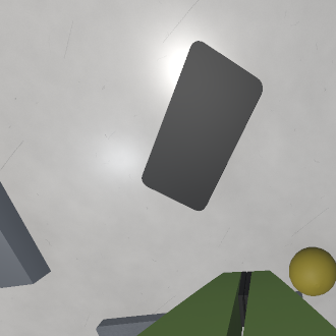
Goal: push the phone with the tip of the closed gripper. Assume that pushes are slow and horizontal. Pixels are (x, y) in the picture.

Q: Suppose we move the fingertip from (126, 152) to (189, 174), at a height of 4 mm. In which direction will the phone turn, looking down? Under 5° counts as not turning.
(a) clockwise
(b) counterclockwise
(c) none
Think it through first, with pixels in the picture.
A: In the picture, it goes mostly right.
The center of mass is at (199, 136).
The push's line passes below the center of mass.
Pushing right, below the center of mass, turns it counterclockwise.
Answer: b
